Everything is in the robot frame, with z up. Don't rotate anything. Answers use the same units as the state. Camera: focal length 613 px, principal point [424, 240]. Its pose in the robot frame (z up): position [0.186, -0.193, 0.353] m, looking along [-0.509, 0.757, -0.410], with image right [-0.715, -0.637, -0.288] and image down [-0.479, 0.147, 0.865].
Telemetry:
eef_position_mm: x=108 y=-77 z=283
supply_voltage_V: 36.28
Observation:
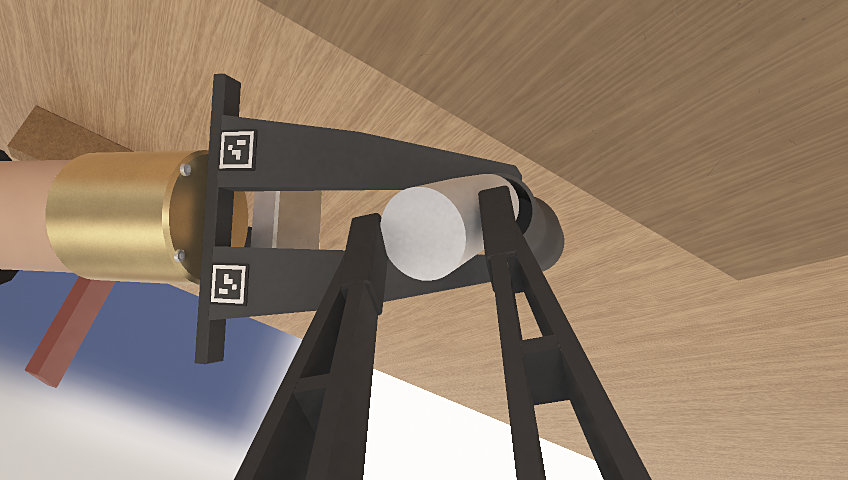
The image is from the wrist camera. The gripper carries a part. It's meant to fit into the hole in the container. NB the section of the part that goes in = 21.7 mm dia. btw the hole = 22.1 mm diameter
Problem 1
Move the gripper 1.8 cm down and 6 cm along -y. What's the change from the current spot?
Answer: x=0 y=-60 z=-18
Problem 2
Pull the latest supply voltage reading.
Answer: 36.28 V
